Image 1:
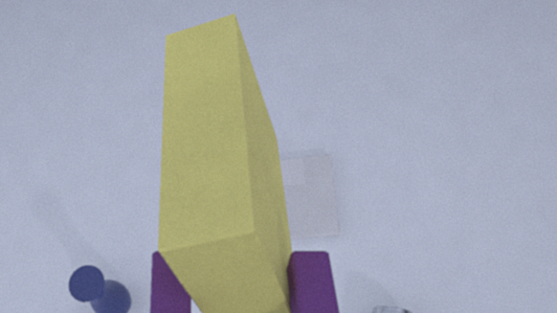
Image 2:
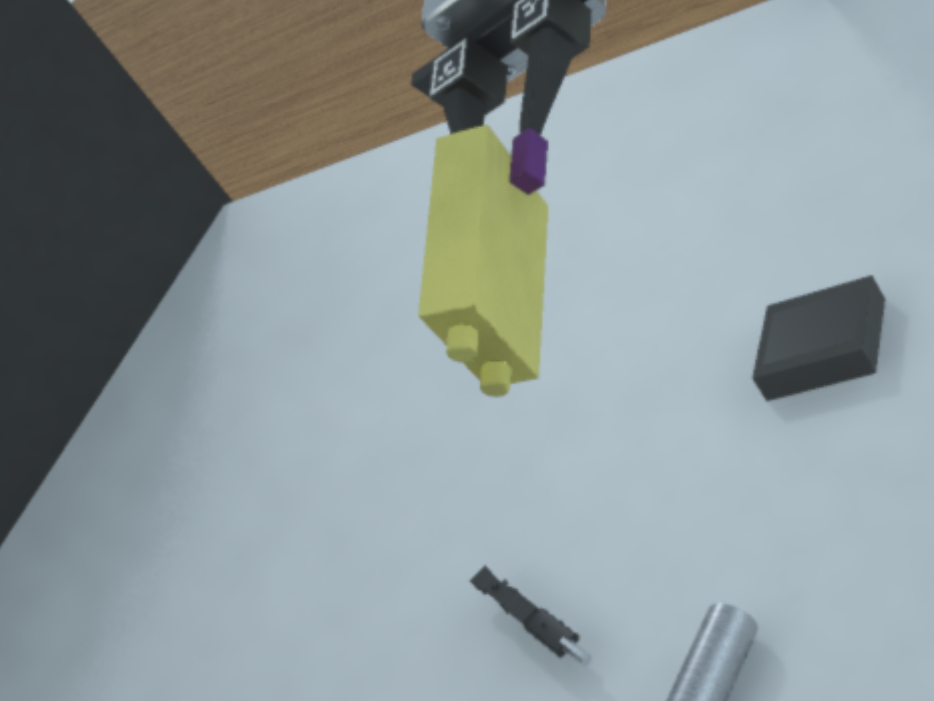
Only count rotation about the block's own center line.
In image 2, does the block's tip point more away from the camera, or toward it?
toward
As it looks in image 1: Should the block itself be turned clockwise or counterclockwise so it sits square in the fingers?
clockwise
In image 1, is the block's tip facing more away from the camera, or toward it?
away
